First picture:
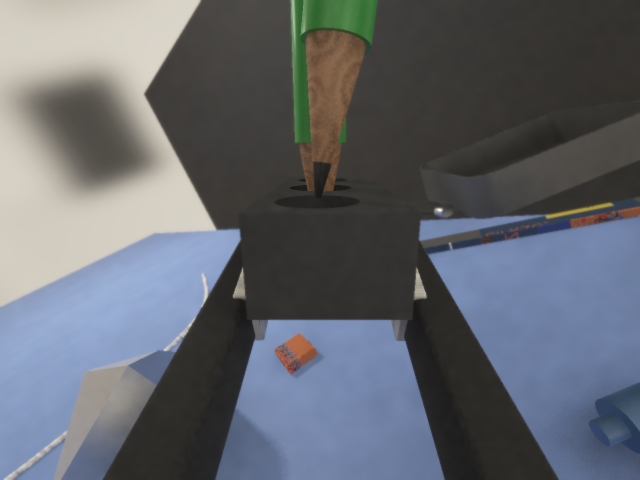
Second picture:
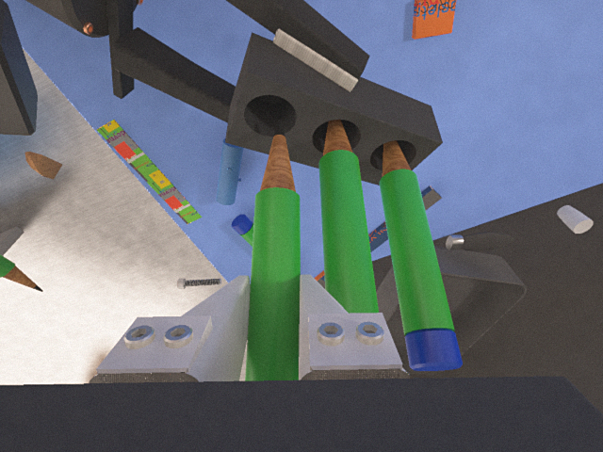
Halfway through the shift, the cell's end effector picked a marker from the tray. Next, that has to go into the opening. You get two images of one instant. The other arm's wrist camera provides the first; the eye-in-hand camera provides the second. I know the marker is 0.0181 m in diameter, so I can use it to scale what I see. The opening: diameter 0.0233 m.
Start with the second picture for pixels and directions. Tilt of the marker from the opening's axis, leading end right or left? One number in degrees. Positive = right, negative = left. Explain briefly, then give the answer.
Leading end at [279, 120]
50 mm back along its center line: [277, 222]
If it were straight, that would be at [277, 214]
The difference has a component of 0.7 px right
At about 2.63 px/mm, that's 0.7 / 2.63 = 0.3 mm
Its tail end leans asin(0.3 / 50) = 0° that way
=> 0

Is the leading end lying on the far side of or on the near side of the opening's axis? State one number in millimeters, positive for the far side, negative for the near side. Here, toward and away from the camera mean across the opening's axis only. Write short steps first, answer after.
The second picture: leading end at [279, 120], opening at [270, 117]
The first picture: leading end at [318, 197], opening at [317, 201]
Let g be the gap along the axis, d the offset away from the second picture's camera, and s the offset to the right in the second picture
s ≈ 4.2 mm
In the second picture it looks 1.2 mm out along the axis: 0.66 g + 0.75 d - 0.02 s = 1.2
In the first picture it looks 0.9 mm out along the axis: 0.99 g + 0.04 d + 0.14 s = 0.9
Solving: g = 0.3 mm, d = 1.5 mm
=> 1.5

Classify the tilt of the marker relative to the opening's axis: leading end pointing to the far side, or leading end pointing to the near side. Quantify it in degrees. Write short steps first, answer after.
If it were straight, the marker would be seen about 42° from end-on
It's seen about 50° from end-on
Its tail end leans 50 - 42 = 8° to the far side, so its leading end points to the near side
=> near side, 8°

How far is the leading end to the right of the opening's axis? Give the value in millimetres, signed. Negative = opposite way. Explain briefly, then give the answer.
Leading end at [279, 120], opening at [270, 117]
Gap along the axis ≈ 0.3 mm
Pushed straight in, it lands at [279, 120]
Its miss has a component of 9.5 px right
Scale that way ≈ 2.25 px/mm
Offset = 9.5 / 2.25 = 4.2 mm
=> 4.2

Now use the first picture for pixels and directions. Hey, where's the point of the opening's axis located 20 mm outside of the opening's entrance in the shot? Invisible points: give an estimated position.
[316, 122]

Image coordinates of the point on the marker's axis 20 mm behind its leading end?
[326, 123]

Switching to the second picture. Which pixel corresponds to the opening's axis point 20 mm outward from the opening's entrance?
[268, 150]

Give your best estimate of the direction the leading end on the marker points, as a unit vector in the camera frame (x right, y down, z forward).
[0.00, -0.92, 0.38]

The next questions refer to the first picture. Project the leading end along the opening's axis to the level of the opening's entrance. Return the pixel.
[318, 198]

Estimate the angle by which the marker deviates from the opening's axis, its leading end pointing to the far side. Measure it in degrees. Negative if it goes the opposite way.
-2

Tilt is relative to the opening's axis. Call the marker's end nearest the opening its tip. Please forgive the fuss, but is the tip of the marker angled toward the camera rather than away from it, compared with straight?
Yes
